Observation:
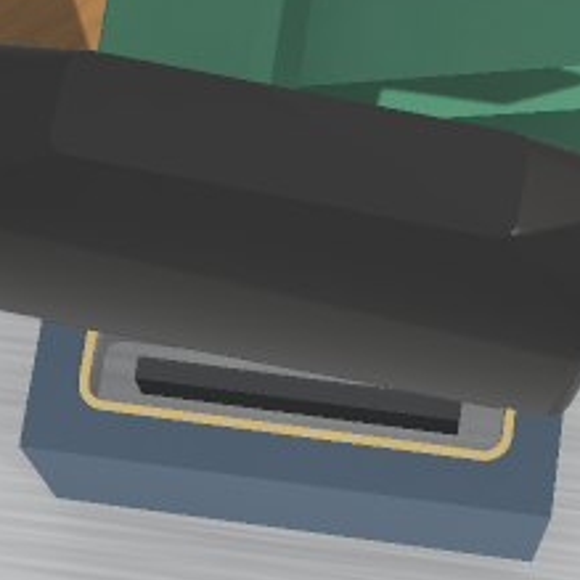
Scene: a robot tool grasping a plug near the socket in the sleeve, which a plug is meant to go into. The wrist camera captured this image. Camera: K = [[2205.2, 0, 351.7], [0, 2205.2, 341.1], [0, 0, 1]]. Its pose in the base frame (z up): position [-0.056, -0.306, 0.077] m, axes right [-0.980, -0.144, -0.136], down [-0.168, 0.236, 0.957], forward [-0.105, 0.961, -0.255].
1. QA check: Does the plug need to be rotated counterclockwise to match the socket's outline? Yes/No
Yes
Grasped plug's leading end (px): (279, 322)

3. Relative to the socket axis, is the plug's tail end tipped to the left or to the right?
Right
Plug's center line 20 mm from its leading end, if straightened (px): (265, 232)
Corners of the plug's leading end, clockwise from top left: (48, 233), (527, 325), (512, 413), (28, 319)

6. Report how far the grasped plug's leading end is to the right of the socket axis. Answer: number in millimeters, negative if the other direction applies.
-0.3

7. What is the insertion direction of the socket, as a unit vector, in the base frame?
[-0.15, 0.99, 0.00]

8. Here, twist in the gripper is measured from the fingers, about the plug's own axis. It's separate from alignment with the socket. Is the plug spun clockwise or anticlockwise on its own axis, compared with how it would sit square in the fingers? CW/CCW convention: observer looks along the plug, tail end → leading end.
Clockwise
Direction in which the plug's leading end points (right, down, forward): [-0.05, 0.28, 0.96]
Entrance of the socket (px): (297, 385)
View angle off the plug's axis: 17 deg

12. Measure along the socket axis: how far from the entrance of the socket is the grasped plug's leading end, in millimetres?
Unclear from nearly end-on: roughly 18 to 37 mm. A look from the side would help.

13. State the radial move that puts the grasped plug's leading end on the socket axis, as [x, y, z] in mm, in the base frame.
[0.0, 0.0, -2.7]

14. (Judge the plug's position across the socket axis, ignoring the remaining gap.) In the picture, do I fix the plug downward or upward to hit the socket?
Fix it upward in the picture.

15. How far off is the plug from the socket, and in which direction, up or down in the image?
2.7 mm down
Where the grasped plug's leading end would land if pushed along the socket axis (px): (293, 417)

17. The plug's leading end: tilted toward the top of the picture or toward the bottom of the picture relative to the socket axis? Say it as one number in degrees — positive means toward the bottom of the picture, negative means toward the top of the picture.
1
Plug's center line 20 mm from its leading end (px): (285, 226)
